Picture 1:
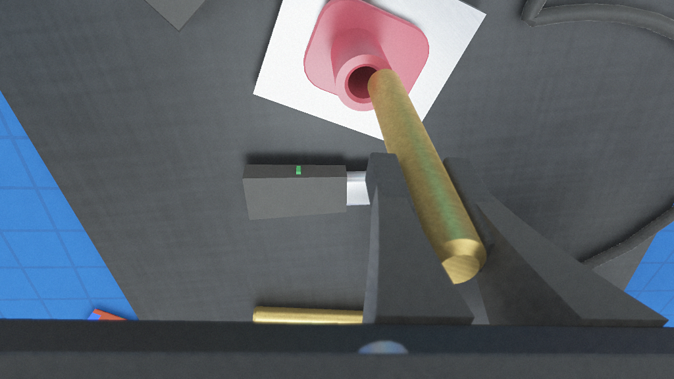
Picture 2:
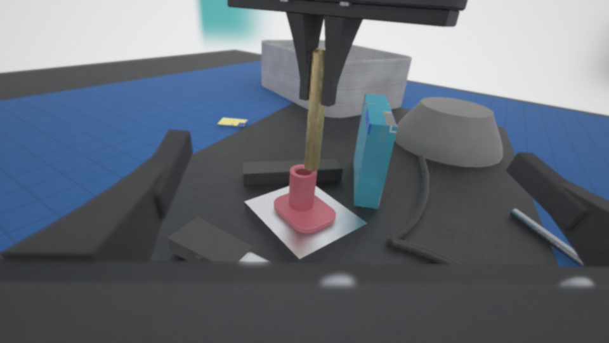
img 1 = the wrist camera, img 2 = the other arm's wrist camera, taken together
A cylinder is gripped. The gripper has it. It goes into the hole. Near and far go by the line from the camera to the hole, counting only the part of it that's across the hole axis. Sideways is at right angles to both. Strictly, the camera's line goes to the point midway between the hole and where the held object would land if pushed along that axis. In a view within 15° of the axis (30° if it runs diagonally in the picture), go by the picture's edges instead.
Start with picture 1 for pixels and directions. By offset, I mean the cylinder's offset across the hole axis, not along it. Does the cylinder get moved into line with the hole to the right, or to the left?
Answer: left
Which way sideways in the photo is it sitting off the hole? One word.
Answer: right
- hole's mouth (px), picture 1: [365, 84]
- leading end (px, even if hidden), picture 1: [383, 83]
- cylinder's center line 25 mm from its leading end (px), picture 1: [399, 123]
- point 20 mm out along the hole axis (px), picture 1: [374, 114]
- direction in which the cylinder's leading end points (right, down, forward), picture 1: [-0.07, -0.61, 0.79]
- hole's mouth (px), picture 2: [303, 170]
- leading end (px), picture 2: [311, 169]
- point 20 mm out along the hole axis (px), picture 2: [305, 142]
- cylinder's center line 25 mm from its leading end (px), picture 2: [314, 133]
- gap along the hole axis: 2.4 mm
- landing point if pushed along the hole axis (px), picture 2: [311, 172]
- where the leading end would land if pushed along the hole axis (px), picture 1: [382, 79]
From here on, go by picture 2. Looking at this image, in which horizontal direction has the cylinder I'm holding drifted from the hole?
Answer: To the right.
